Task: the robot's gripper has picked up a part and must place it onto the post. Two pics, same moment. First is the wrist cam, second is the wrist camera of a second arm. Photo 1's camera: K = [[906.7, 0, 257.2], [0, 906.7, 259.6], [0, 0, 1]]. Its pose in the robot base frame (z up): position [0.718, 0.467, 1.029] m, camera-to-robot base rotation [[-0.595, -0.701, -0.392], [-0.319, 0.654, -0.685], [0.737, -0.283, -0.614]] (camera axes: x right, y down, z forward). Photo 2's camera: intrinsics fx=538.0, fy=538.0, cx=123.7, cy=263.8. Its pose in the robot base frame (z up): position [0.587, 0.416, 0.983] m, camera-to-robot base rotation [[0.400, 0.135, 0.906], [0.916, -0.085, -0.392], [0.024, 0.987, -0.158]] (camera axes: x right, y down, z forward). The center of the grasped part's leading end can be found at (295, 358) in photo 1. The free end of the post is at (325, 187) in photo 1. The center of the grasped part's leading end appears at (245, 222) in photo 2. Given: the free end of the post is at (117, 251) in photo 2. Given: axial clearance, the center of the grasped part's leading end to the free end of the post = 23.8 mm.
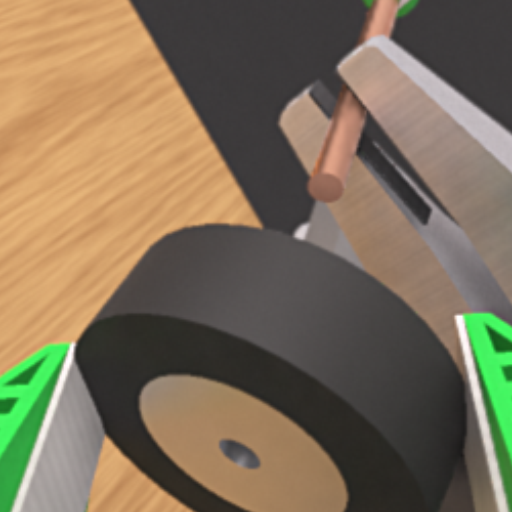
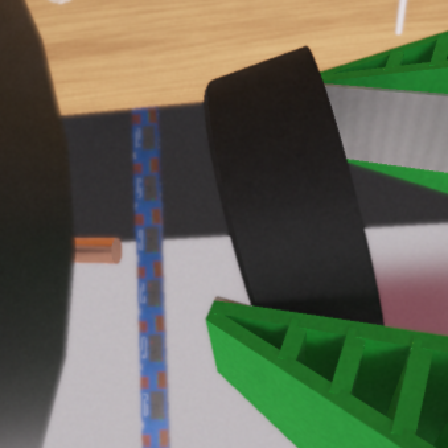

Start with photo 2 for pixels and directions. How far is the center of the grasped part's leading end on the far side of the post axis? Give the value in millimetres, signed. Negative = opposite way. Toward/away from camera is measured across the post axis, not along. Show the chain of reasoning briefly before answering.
Photo 2: leading end at (245, 222), post at (117, 251)
Photo 1: leading end at (295, 358), post at (325, 187)
Let g be the gap along the axis, d the offset away from photo 2's camera, and s the offset downward in photo 2
s ≈ -4.7 mm
In photo 2 it looks 19.2 mm out along the axis: 0.91 g + 0.42 d + 0.01 s = 19.2
In photo 1 it looks 2.7 mm across the axis (right is positive): -0.87 d + 0.5 s = 2.7
Solving: g = 23.8 mm, d = -5.8 mm
Answer: -5.8

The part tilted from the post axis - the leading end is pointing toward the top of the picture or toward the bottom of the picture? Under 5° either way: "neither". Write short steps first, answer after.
Leading end at (245, 222)
10 mm back along its center line: (314, 203)
If it were straight, that would be at (316, 221)
The difference has a component of 18.0 px toward the top of the picture
At about 7.05 px/mm, that's 18.0 / 7.05 = 2.6 mm
Its tail end leans asin(2.6 / 10) = 15° that way, so its leading end points toward the bottom of the picture
Answer: Down

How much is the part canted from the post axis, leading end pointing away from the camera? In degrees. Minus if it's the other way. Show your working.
If it were straight, the part would be seen about 79° from end-on
It's seen about 84° from end-on
Its tail end leans 84 - 79 = 5° further from the camera, so its leading end points nearer to the camera
Answer: -5
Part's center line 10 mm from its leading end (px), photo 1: (255, 425)
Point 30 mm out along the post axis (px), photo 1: (273, 348)
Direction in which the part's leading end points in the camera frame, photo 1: [0.45, -0.67, 0.59]
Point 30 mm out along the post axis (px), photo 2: (292, 253)
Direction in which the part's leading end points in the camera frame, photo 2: [-0.91, 0.24, 0.33]
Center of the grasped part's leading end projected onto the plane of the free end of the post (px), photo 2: (102, 223)
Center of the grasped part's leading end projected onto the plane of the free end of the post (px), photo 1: (332, 234)
